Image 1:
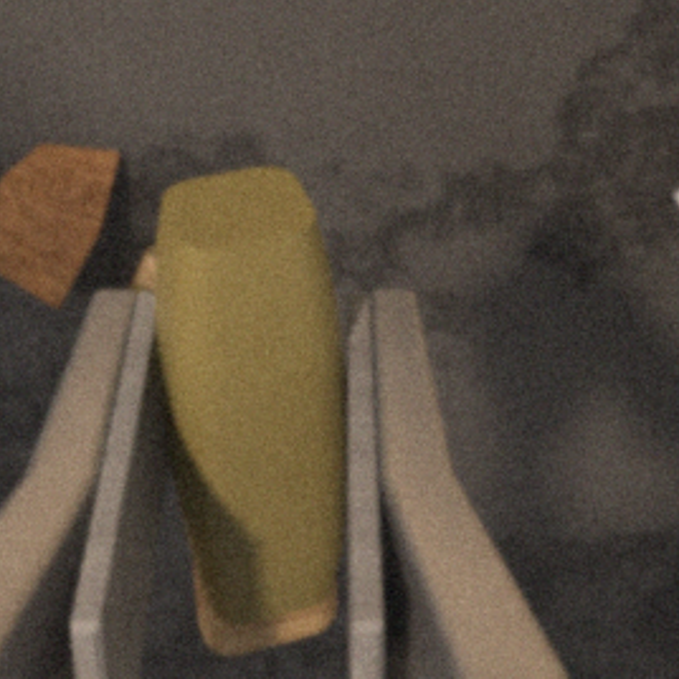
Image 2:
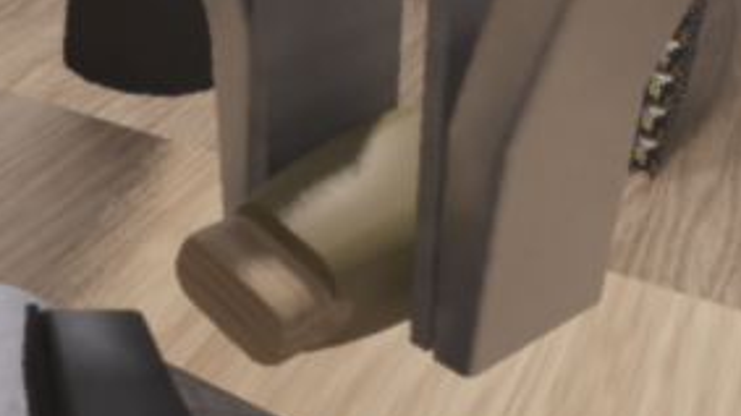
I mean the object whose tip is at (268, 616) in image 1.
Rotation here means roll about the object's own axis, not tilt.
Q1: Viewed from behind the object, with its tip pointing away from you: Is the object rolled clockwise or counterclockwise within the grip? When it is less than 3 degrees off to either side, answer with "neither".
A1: counterclockwise
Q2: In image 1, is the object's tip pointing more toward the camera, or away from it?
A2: away
